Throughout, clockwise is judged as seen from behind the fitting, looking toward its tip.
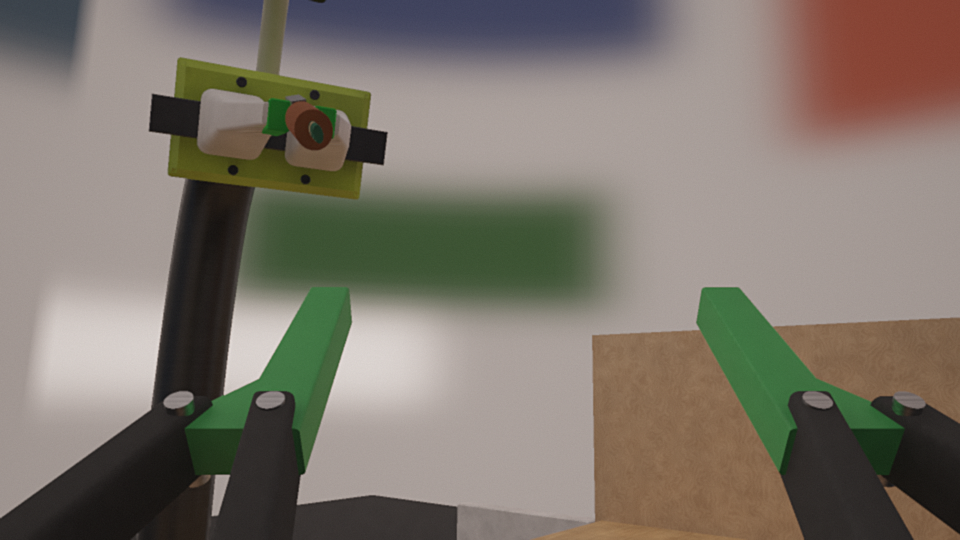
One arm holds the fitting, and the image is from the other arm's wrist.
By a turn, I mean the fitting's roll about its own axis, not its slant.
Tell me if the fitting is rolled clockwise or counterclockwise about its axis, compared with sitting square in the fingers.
clockwise
